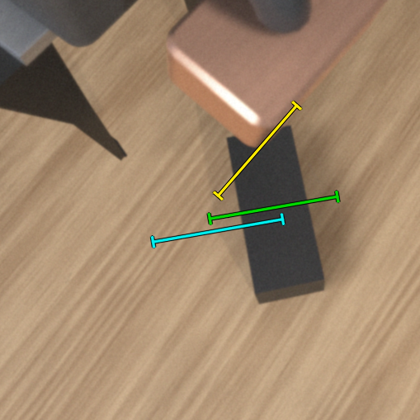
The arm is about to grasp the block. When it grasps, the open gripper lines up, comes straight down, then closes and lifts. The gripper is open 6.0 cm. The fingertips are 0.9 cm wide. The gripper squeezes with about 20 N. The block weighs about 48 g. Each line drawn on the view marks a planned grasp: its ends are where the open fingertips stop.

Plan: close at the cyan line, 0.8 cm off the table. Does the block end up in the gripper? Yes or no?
No
